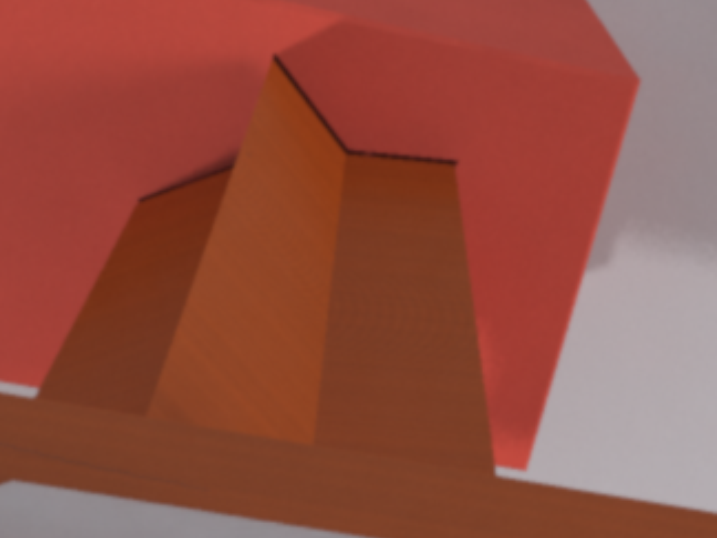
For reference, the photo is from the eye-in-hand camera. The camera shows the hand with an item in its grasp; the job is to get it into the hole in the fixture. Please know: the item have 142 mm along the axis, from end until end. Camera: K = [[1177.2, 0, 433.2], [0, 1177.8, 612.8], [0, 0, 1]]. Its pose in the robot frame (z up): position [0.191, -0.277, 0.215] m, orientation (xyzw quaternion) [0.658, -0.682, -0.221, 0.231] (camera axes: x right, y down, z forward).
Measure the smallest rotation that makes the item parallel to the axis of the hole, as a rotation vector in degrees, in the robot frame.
[0, 0, 0]

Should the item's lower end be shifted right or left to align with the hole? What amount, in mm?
Right, 0.2 mm

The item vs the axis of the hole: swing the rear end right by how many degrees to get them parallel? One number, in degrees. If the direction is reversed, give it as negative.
0

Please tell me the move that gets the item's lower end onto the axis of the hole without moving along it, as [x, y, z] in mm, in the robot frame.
[-0.2, -0.2, 0.0]

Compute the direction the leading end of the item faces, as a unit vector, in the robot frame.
[0.00, 0.00, -1.00]

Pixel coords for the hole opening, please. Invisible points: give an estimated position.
[306, 232]

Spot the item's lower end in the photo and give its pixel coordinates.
[303, 235]

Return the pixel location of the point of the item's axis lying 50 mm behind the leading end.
[271, 424]

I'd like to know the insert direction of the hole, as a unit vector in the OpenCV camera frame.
[-0.03, -0.61, 0.80]

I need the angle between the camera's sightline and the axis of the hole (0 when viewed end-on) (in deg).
20°

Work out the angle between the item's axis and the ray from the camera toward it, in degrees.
20°

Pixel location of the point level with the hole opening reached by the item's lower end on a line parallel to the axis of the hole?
[304, 231]

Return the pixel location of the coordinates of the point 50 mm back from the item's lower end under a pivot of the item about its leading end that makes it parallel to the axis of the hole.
[270, 423]
